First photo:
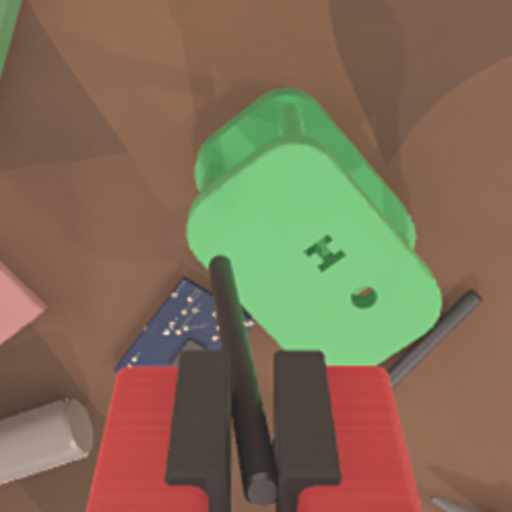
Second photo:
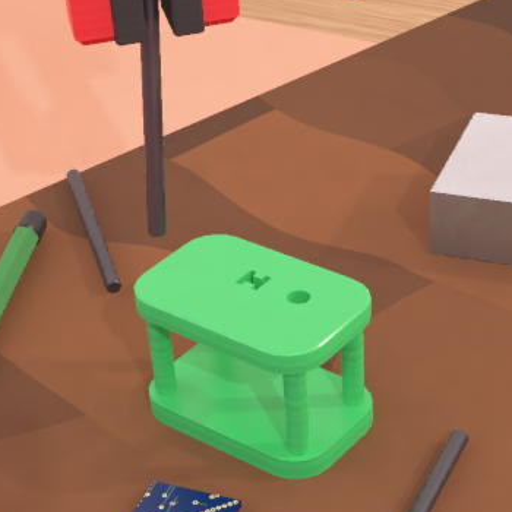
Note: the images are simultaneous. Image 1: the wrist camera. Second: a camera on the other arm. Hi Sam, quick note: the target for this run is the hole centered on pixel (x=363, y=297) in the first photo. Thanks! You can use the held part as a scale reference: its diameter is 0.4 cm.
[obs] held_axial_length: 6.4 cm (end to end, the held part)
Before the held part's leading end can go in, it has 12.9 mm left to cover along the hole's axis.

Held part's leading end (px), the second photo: (157, 234)
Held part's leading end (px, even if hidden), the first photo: (219, 264)
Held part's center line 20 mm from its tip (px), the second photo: (153, 144)
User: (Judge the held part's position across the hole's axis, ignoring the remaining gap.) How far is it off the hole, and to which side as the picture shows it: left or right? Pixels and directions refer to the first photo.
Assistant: 25.4 mm to the left
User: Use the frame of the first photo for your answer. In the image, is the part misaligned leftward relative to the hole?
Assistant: Yes
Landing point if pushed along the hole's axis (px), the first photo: (221, 231)
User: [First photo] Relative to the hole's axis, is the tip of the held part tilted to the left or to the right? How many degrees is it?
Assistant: 6.4° left
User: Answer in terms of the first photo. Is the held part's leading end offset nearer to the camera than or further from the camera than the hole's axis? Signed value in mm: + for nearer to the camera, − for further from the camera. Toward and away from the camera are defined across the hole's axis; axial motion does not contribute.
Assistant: +16.9
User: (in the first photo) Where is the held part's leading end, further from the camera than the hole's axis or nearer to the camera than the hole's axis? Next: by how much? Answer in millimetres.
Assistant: 16.9 mm nearer
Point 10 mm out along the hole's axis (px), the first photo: (370, 326)
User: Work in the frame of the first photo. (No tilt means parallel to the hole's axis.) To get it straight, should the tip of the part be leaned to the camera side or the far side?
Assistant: Lean it 6.7° to the camera side.
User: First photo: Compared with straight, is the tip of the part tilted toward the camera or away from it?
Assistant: The tip is tilted 6.7° away from the camera.
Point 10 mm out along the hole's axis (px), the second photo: (296, 257)
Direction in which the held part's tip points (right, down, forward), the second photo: [0.00, 0.86, 0.50]
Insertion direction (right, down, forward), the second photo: [0.07, 0.78, 0.62]
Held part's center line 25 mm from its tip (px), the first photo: (231, 327)
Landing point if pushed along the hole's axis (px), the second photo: (163, 284)
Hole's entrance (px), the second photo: (298, 297)
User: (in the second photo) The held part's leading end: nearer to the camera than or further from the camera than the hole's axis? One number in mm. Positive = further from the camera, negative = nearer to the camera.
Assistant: +9.8
